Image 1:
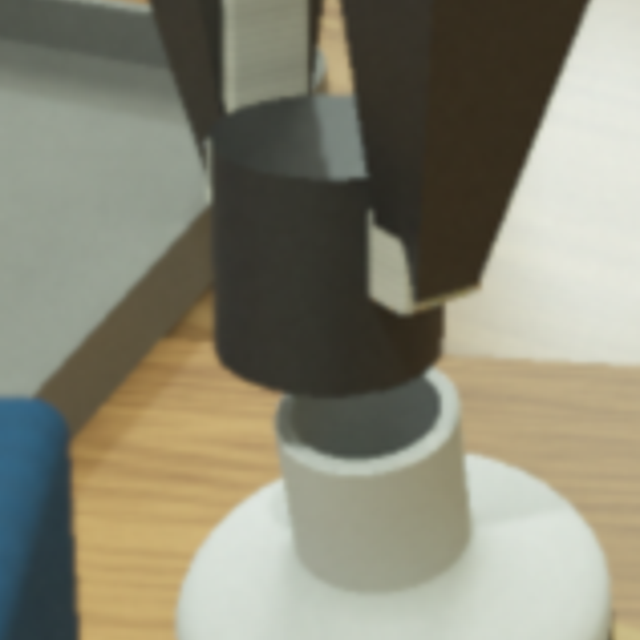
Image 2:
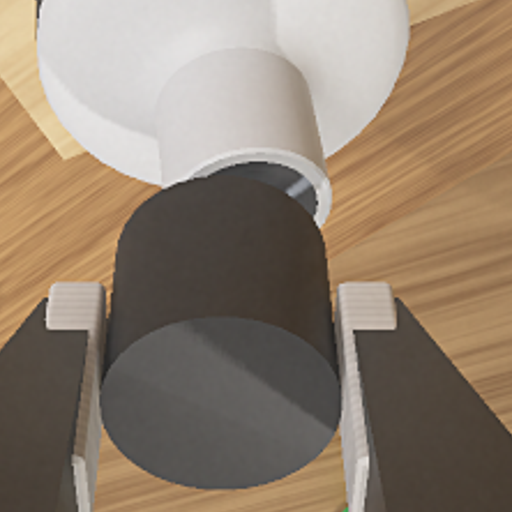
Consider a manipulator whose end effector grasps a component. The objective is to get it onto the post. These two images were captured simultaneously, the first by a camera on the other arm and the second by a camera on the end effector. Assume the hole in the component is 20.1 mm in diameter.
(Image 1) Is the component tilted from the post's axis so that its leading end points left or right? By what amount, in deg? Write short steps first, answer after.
Leading end at [328, 347]
20 mm back along its center line: [328, 168]
If it were straight, that would be at [305, 189]
The difference has a component of 25.8 px right
At about 10.07 px/mm, that's 25.8 / 10.07 = 2.6 mm
Its rear end leans asin(2.6 / 20) = 7° that way, so its leading end points left
Final answer: Left, 7 deg
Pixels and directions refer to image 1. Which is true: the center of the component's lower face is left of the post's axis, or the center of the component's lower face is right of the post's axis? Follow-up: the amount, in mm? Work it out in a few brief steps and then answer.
Leading end at [328, 347], post at [365, 410]
Gap along the axis ≈ 6.7 mm
Pushed straight on, it lands at [336, 396]
Its miss has a component of 27.4 px left
Scale that way ≈ 9.55 px/mm
Offset = 27.4 / 9.55 = 2.9 mm
Final answer: Left, 2.9 mm
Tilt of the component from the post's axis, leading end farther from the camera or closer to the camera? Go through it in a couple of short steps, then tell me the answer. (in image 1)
Leading end at [328, 347]
20 mm back along its center line: [328, 168]
If it were straight, that would be at [305, 189]
The difference has a component of 22.3 px farther from the camera
At about 5.55 px/mm, that's 22.3 / 5.55 = 4.0 mm
Its rear end leans asin(4.0 / 20) = 12° that way, so its leading end points closer to the camera
Final answer: Closer
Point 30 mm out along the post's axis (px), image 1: [332, 174]
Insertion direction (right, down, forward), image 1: [0.10, 0.80, 0.59]
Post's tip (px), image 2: [249, 210]
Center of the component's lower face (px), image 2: [221, 262]
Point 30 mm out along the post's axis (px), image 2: [284, 429]
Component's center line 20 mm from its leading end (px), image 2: [220, 383]
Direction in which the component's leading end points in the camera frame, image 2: [0.01, -0.66, 0.75]
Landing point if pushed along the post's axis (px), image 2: [215, 218]
